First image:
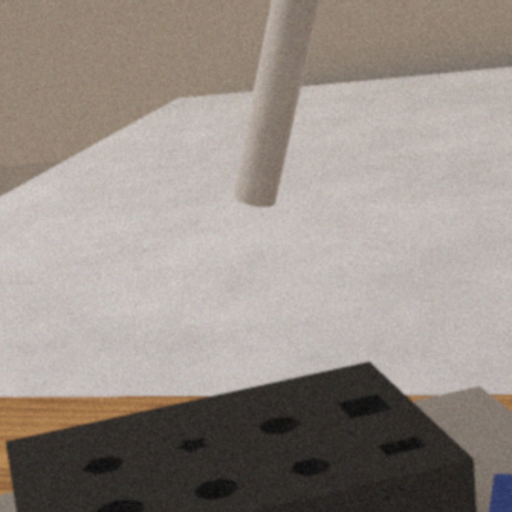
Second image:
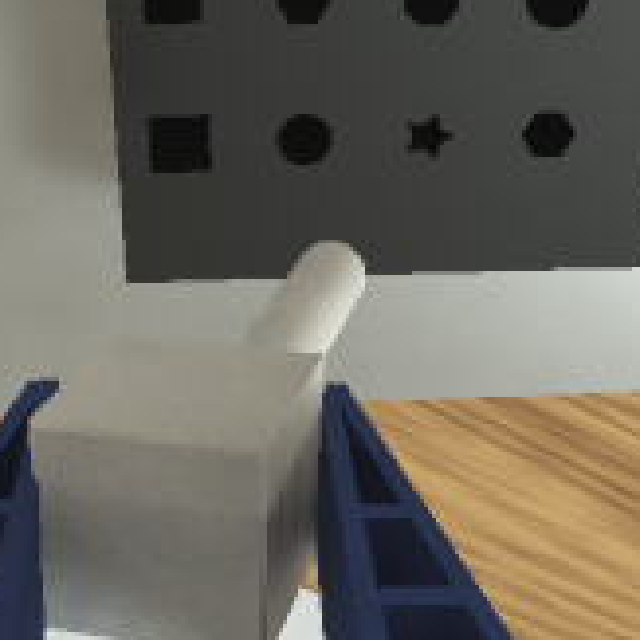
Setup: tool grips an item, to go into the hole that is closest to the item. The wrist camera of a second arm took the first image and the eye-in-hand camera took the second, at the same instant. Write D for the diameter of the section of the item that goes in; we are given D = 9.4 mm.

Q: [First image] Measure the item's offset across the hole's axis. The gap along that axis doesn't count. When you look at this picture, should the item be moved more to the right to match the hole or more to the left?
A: left

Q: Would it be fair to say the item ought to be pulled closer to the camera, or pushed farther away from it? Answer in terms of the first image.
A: pushed

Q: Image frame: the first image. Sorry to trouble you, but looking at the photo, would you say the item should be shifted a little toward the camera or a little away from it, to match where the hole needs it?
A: away

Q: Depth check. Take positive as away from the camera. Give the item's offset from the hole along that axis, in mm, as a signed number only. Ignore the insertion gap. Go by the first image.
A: -3.8

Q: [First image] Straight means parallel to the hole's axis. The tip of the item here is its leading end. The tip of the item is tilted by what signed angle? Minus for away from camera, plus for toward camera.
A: -7°

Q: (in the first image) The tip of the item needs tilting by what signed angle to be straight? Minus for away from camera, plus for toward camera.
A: +7°

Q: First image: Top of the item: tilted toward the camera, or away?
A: Toward

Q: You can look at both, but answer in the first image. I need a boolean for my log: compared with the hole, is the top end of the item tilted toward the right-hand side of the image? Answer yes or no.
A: yes

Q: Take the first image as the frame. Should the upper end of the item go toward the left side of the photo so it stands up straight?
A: Yes

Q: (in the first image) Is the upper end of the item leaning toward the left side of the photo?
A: No
